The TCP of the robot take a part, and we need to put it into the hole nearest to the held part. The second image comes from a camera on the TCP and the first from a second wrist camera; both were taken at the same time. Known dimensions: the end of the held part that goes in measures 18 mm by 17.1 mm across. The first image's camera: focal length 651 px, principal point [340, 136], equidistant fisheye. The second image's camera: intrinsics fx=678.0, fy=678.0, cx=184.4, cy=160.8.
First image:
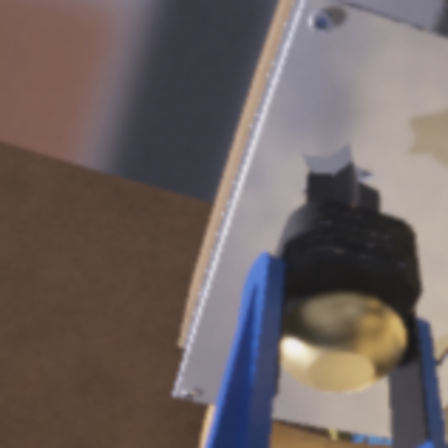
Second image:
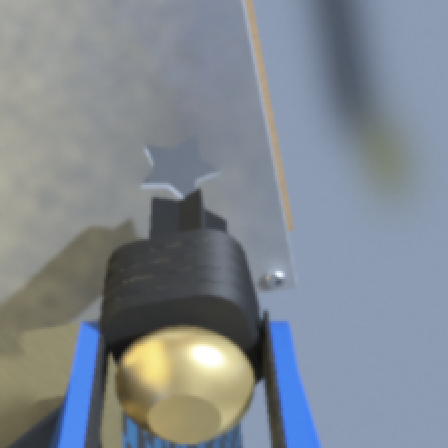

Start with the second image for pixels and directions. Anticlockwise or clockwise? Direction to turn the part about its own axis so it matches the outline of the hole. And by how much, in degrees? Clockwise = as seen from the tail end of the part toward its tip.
clockwise, 1°
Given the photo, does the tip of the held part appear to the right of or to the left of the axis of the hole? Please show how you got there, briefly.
Tip at [184, 217], hole at [178, 169]
Gap along the axis ≈ 11.7 mm
Pushed straight in, it lands at [184, 186]
Its miss has a component of 6.6 px to the right
Scale that way ≈ 4.19 px/mm
Offset = 6.6 / 4.19 = 1.6 mm
So: right
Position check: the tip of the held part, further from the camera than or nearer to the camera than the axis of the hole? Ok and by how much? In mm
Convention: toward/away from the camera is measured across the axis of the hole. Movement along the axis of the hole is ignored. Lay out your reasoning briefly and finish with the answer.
The second image: tip at [184, 217], hole at [178, 169]
The first image: tip at [340, 189], hole at [335, 175]
Let g be the gap along the axis, d the offset away from the second image's camera, and s the offset to the right in the second image
s ≈ 1.6 mm
In the second image it looks 10.7 mm out along the axis: 0.58 g + 0.82 d - 0.01 s = 10.7
In the first image it looks 3.4 mm out along the axis: 0.62 g - 0.67 d - 0.42 s = 3.4
Solving: g = 11.7 mm, d = 4.8 mm
So: further, 4.8 mm
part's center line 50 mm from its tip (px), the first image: [340, 363]
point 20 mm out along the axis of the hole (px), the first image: [334, 228]
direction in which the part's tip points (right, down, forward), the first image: [0.00, -0.57, 0.82]
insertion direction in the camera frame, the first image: [0.00, -0.57, 0.82]
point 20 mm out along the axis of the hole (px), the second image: [177, 224]
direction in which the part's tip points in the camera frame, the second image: [0.00, -0.57, 0.82]
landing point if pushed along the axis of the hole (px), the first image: [340, 159]
